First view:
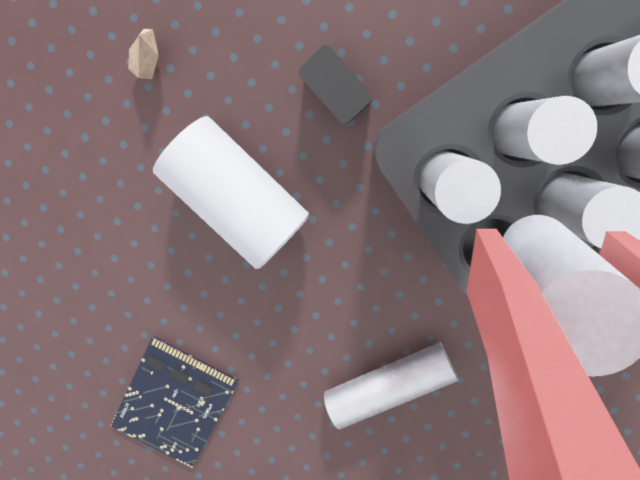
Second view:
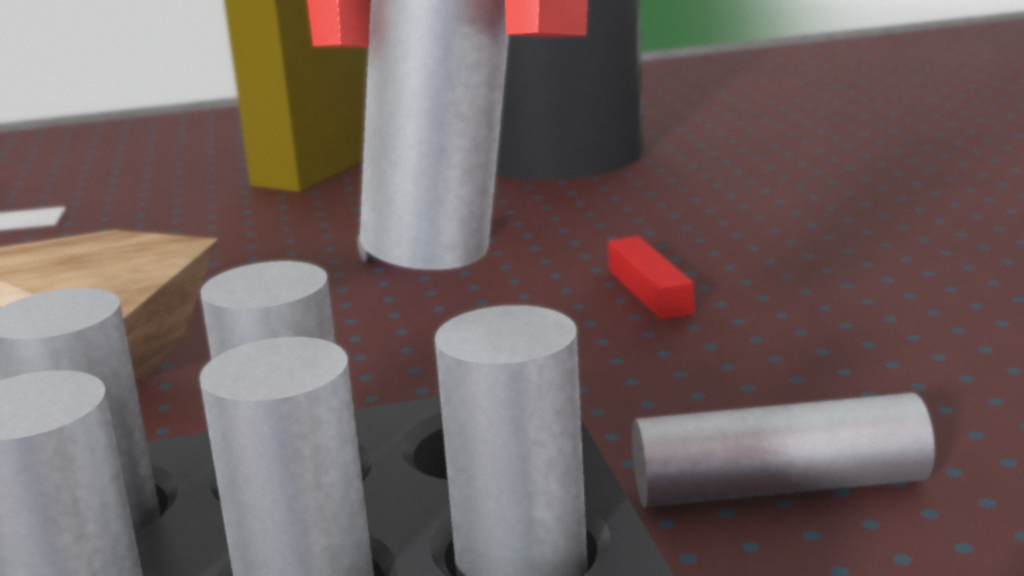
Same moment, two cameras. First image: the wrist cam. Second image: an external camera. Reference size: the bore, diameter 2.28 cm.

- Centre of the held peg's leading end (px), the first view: (536, 247)
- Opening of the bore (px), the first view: (494, 249)
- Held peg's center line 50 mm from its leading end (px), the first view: (573, 300)
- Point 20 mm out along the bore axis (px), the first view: (509, 263)
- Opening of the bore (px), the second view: (478, 440)
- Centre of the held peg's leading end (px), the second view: (424, 240)
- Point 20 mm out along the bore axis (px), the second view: (470, 334)
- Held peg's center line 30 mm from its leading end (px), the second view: (438, 50)
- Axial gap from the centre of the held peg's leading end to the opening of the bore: 40.0 mm
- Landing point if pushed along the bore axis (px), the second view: (445, 469)
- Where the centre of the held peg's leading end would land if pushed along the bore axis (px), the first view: (500, 222)

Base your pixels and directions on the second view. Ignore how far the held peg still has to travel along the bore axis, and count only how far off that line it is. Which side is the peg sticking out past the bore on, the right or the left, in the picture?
left

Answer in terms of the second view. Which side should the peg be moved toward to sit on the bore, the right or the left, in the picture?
right

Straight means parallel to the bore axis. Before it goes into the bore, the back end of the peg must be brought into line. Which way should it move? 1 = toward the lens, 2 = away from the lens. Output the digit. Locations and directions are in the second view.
2

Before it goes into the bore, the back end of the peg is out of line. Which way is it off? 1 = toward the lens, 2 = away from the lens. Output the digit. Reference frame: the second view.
1

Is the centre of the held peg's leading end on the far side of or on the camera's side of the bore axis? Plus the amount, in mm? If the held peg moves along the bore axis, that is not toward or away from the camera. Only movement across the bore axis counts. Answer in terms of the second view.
Camera's side, 8.6 mm

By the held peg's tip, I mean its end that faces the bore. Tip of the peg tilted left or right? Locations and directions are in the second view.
Left

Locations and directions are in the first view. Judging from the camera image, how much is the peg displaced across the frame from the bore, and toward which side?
1.3 mm toward the right

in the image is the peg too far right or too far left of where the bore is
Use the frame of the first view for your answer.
too far right
